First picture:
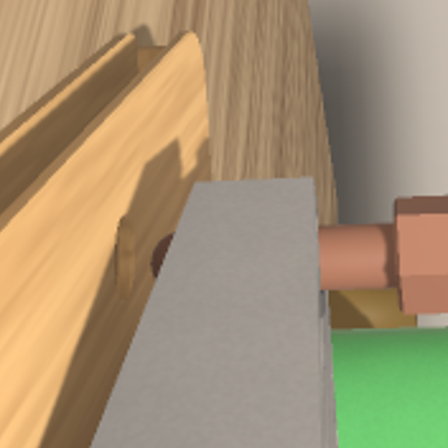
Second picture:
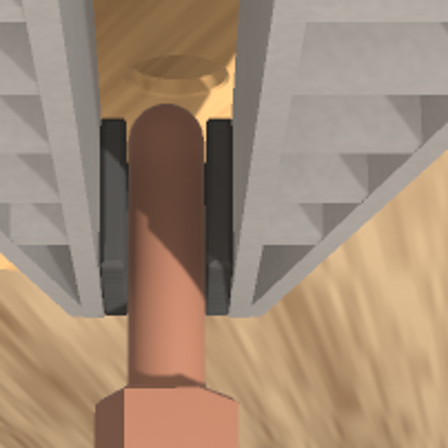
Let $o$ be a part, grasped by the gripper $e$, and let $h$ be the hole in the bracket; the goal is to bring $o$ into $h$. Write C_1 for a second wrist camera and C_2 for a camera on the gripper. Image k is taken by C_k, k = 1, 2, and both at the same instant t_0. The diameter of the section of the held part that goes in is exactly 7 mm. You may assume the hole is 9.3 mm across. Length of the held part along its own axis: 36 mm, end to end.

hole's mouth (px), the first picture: (124, 257)
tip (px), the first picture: (152, 263)
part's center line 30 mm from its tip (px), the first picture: (412, 254)
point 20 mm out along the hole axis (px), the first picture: (296, 252)
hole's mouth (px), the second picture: (177, 77)
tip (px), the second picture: (166, 107)
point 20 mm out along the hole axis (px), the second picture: (177, 279)
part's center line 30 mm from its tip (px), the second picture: (166, 417)
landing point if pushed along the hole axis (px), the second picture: (166, 77)
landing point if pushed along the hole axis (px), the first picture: (126, 264)
